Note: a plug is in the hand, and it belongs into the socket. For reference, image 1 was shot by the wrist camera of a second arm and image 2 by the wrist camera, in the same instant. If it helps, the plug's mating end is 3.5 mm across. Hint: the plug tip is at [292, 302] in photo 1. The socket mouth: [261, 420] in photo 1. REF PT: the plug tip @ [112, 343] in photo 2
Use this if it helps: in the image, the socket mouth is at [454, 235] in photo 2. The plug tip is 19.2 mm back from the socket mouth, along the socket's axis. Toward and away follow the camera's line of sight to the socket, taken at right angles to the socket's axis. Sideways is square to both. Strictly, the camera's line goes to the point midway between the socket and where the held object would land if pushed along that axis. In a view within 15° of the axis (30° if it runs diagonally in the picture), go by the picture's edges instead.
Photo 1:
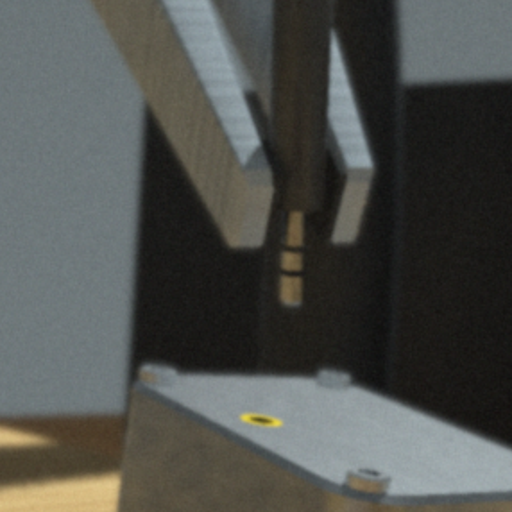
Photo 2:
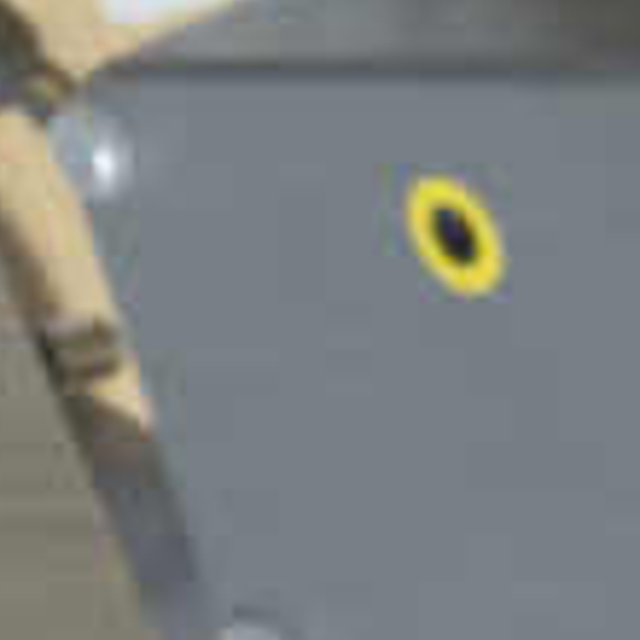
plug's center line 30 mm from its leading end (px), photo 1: [299, 87]
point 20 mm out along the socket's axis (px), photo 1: [282, 290]
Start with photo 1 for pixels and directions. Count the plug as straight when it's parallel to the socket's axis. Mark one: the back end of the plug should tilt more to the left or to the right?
right
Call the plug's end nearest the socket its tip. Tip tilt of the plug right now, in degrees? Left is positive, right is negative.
-7.1°
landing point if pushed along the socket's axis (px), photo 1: [271, 430]
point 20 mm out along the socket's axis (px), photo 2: [169, 390]
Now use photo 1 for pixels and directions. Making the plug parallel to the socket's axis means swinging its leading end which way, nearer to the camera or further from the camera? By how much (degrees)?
nearer, 8.8°
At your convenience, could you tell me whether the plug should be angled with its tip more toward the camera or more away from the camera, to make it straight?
Toward
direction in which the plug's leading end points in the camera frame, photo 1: [-0.04, 0.91, 0.41]
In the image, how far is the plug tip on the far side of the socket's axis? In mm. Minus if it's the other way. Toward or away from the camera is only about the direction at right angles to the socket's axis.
-5
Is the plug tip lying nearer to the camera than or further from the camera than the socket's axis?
nearer
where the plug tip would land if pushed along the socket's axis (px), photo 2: [380, 202]
